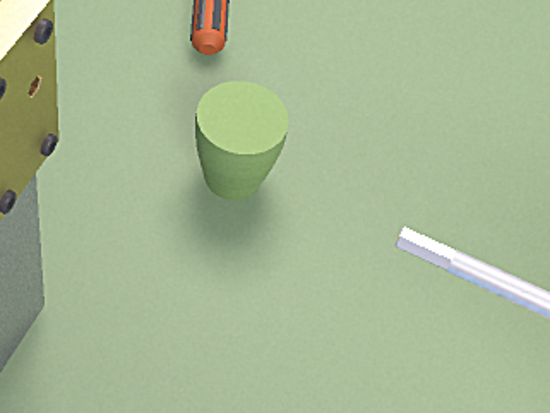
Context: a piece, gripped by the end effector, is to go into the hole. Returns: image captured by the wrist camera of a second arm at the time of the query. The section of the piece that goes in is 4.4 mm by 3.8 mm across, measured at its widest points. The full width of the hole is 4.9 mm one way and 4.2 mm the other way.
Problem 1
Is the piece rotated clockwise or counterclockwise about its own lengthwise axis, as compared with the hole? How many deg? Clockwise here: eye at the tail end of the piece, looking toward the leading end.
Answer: Hard to tell from this view: somewhere between 20.0° clockwise and 13.0° counterclockwise. I'd look again from closer, or from another side.

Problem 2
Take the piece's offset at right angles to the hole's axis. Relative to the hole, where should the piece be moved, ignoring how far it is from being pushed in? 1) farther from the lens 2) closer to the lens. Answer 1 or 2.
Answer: 1

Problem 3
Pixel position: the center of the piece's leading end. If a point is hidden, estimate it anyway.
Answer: [398, 236]

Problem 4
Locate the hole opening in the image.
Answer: [34, 86]

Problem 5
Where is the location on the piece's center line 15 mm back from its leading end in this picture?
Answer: [478, 273]

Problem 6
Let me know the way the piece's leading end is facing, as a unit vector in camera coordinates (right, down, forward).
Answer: [-0.86, -0.36, 0.35]

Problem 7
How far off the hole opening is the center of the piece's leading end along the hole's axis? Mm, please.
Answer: 79.5 mm

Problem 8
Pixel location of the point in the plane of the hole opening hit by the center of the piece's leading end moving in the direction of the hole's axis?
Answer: [36, 70]

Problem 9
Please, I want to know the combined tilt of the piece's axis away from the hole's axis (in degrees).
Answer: 0.0
